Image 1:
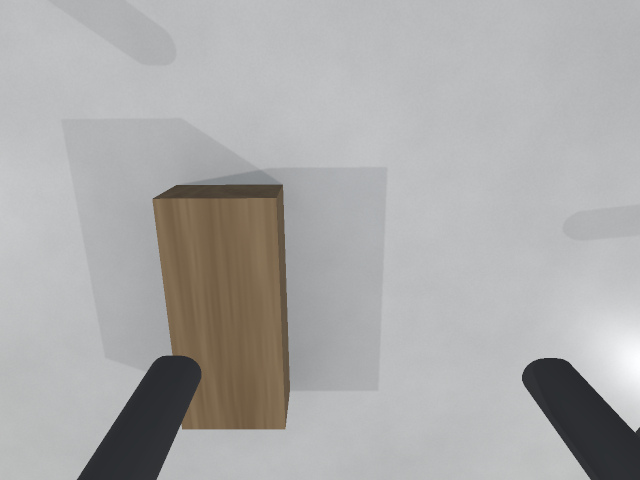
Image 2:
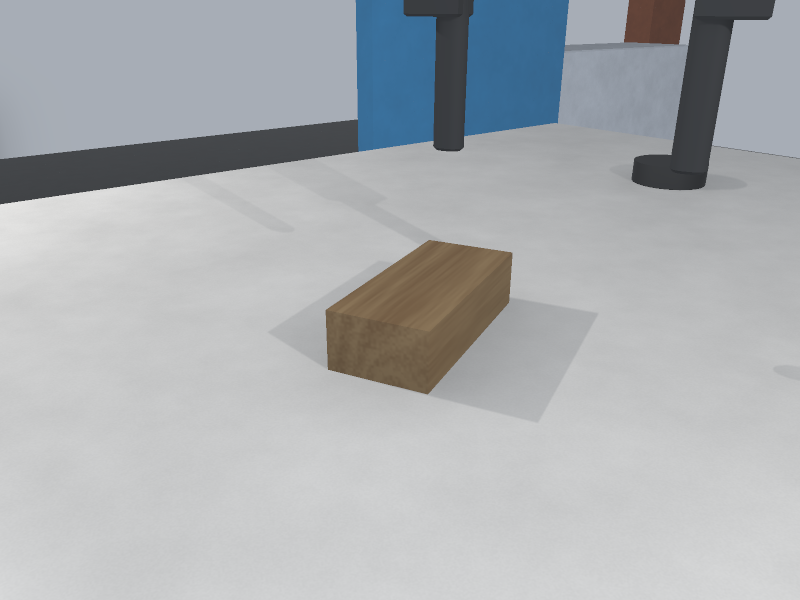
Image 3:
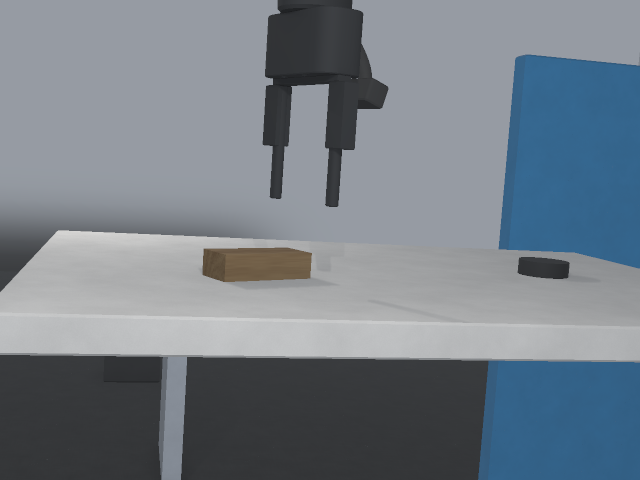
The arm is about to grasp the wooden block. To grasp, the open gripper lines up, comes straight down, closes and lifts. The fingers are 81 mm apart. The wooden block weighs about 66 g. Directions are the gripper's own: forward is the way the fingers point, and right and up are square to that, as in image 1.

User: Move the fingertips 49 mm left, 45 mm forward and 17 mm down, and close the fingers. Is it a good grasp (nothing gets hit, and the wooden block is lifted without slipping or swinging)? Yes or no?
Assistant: No

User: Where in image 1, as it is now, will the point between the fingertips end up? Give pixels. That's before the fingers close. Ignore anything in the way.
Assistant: (216, 336)

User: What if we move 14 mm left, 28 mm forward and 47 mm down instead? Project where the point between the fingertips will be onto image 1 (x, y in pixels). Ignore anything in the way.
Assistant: (311, 438)

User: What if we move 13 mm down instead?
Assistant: (359, 413)

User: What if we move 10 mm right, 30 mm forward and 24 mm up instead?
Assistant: (387, 244)

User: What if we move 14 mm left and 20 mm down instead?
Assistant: (306, 434)

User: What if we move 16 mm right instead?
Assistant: (425, 371)

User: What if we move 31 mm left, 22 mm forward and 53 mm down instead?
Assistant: (260, 465)

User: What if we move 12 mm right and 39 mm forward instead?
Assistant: (388, 303)
